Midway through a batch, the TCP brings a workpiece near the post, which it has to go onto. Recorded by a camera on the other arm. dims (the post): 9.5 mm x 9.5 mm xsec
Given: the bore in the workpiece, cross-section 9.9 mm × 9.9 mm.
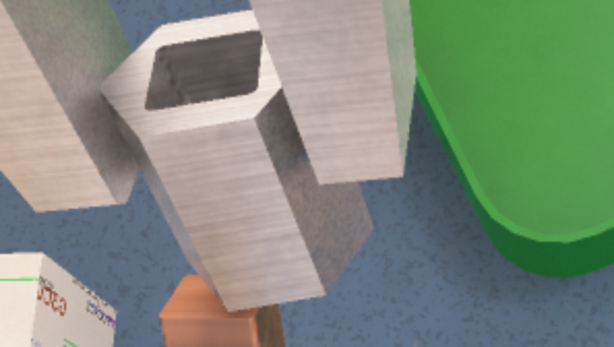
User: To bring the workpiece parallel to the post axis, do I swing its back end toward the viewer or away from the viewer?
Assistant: Away
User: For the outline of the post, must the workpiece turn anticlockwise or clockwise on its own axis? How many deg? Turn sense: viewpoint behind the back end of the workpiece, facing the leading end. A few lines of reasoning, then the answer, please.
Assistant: Across its leading end, its midline runs from (194, 261) to (369, 231)
Matched to the post, that would run from (195, 254) to (368, 238)
So it's rolled about 6° anticlockwise
Answer: 6 deg clockwise
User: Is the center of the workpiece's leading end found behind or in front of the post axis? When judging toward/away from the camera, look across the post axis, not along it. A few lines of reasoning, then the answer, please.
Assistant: Leading end at (281, 246), post at (218, 295)
Gap along the axis ≈ 3.7 mm
Pushed straight on, it lands at (286, 278)
Its miss has a component of 7.8 px away from the viewer
Scale that way ≈ 4.32 px/mm
Offset = 7.8 / 4.32 = 1.8 mm
Answer: Behind
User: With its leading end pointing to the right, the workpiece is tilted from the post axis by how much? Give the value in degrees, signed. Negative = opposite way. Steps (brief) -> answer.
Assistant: Leading end at (281, 246)
20 mm back along its center line: (213, 88)
If it were straight, that would be at (254, 54)
The difference has a component of 46.0 px to the left
At about 11.28 px/mm, that's 46.0 / 11.28 = 4.1 mm
Its back end leans asin(4.1 / 20) = 12° that way, so its leading end points to the right
Answer: 12
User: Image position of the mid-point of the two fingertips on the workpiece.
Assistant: (237, 150)
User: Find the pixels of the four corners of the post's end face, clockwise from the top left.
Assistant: (186, 274), (276, 274), (253, 318), (156, 318)
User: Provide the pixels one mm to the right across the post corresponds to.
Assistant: 10.3
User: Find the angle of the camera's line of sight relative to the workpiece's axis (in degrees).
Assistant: 50
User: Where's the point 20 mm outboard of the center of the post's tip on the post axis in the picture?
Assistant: (185, 105)
